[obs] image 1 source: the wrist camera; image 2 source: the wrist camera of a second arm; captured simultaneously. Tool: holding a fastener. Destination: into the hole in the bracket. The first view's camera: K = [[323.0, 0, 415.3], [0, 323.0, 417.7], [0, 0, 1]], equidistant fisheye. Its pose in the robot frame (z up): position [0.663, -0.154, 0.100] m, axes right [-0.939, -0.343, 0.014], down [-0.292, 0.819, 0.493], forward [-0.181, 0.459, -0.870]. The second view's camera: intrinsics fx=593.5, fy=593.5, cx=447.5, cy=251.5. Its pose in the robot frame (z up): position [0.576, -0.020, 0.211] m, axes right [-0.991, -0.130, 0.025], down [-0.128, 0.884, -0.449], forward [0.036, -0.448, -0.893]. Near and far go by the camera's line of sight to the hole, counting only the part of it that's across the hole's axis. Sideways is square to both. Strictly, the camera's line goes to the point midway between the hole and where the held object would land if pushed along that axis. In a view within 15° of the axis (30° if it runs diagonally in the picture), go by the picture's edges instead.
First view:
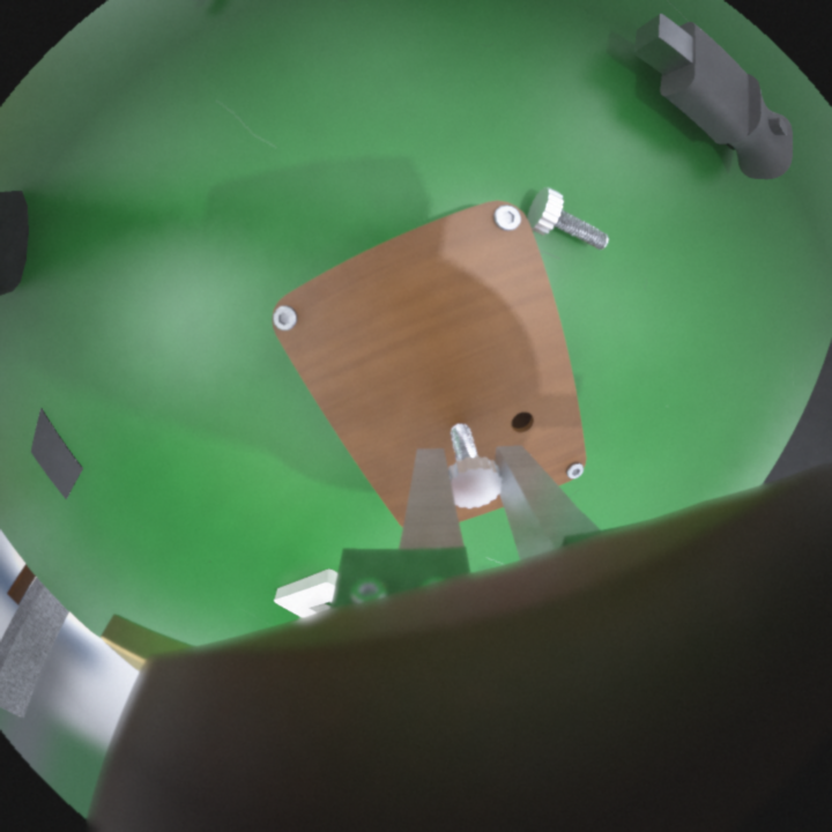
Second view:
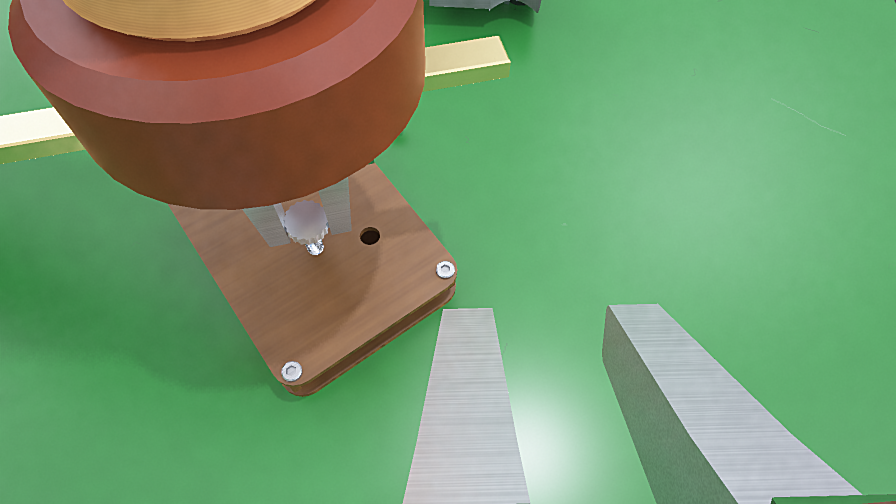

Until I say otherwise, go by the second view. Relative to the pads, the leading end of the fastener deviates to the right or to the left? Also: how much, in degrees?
2° left
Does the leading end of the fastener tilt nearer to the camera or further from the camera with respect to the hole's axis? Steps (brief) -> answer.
Leading end at (315,247)
20 mm back along its center line: (307,224)
If it were straight, that would be at (304,220)
The difference has a component of 4.5 px nearer to the camera
At about 2.58 px/mm, that's 4.5 / 2.58 = 1.7 mm
Its back end leans asin(1.7 / 20) = 5° that way, so its leading end points further from the camera
=> further
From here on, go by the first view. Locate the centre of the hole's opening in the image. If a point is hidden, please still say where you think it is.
(522,422)
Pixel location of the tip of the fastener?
(460,431)
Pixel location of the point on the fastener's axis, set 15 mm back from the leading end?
(468,465)
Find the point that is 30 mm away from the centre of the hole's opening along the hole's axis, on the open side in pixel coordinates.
(557,485)
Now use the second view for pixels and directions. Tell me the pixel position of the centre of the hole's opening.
(369,235)
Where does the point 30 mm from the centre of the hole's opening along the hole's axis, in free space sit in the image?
(361,192)
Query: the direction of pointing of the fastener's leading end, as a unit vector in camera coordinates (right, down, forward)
[-0.07, 0.38, 0.92]
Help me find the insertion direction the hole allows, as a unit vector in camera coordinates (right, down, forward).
[-0.03, 0.45, 0.89]
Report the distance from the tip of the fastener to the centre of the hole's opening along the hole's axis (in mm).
1.9
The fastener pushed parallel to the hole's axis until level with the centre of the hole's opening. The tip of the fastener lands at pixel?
(316,250)
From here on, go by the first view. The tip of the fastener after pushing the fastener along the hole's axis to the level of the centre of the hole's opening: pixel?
(459,428)
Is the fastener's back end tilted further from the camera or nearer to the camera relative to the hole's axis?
further
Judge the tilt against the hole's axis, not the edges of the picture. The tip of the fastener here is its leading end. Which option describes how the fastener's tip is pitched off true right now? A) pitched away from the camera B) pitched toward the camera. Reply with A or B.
B
